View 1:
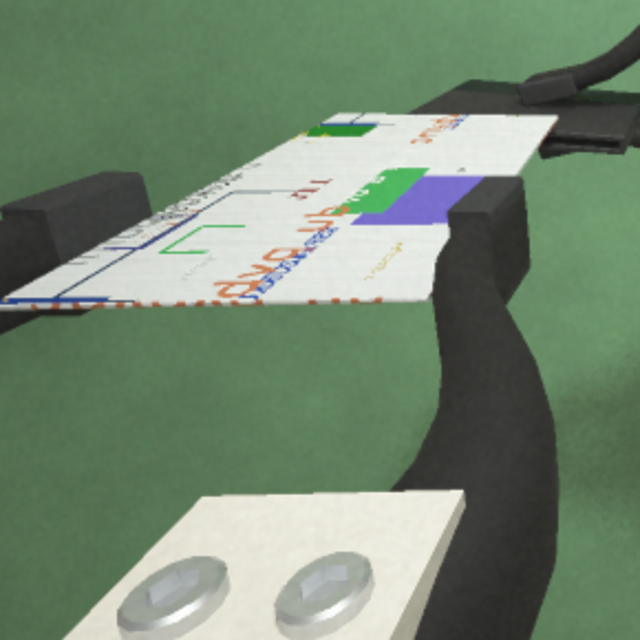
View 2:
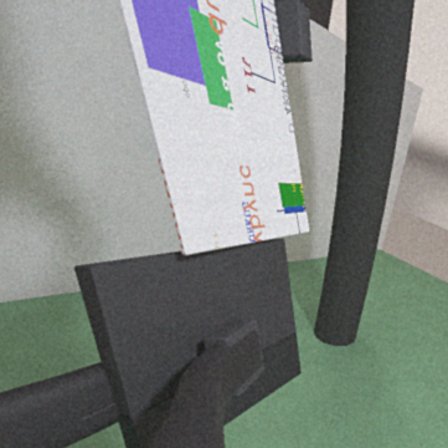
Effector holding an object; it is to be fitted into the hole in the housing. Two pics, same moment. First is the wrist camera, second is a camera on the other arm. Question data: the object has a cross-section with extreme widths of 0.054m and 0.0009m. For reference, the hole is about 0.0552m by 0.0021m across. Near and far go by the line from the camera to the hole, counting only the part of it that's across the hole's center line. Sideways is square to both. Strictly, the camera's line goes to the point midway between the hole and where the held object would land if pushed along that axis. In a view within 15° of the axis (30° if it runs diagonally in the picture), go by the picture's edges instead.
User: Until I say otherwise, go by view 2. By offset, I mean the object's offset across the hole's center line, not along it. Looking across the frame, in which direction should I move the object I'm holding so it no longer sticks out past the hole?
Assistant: To the left.
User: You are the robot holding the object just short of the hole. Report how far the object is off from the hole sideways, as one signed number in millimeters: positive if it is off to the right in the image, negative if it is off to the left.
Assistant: +14.2 mm
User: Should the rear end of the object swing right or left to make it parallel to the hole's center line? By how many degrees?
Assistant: right, 3°
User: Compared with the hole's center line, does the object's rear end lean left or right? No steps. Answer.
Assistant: left
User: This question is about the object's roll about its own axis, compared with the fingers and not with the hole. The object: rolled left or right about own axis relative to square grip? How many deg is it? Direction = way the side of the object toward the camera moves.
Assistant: 0°
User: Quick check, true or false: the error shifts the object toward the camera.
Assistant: False
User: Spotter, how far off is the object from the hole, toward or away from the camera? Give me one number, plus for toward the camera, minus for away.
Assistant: -7.0 mm
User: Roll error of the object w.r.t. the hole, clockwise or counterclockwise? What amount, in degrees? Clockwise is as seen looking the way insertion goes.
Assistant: counterclockwise, 4°
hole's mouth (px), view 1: (512, 137)
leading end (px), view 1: (450, 116)
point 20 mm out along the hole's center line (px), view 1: (486, 162)
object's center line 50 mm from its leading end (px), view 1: (352, 195)
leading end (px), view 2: (259, 240)
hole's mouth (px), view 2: (205, 248)
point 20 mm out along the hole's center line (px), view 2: (191, 173)
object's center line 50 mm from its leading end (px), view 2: (224, 59)
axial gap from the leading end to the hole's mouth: 0.7 mm
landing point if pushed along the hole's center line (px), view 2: (260, 242)
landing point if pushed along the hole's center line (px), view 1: (451, 115)
